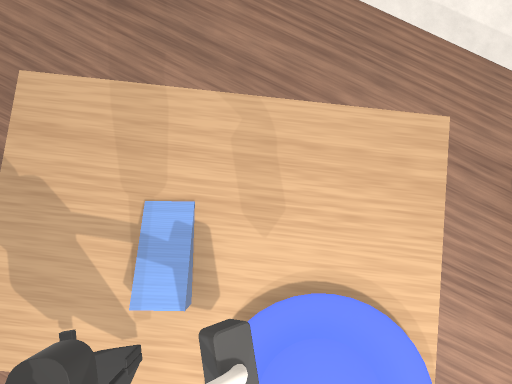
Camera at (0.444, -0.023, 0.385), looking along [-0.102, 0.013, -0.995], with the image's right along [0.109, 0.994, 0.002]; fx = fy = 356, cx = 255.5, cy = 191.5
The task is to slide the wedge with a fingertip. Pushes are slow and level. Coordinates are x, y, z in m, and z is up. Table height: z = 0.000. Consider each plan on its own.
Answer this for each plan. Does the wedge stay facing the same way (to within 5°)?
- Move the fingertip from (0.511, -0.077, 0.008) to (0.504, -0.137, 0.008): No
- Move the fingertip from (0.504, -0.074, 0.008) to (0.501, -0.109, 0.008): No
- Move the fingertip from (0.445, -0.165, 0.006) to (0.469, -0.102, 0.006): No
